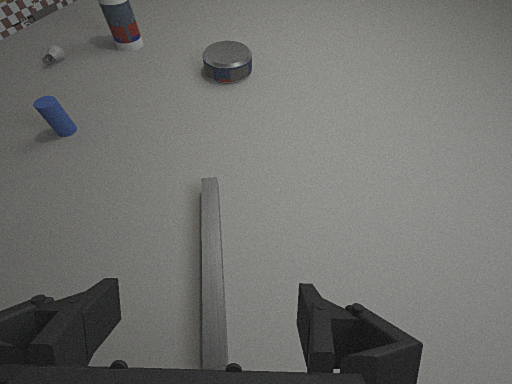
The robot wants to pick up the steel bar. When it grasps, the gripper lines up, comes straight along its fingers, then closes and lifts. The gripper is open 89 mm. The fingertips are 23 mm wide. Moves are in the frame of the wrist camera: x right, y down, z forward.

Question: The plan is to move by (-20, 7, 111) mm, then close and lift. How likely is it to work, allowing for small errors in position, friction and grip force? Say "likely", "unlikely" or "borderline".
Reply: borderline

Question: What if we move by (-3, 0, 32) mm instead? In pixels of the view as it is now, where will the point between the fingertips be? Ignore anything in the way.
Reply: (213, 279)

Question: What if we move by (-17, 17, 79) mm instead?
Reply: (206, 280)

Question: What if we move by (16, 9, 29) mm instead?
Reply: (244, 295)

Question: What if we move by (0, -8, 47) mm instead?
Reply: (221, 260)

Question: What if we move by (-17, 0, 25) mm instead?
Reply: (188, 283)

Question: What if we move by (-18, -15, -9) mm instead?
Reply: (165, 279)

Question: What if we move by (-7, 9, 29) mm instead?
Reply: (206, 295)
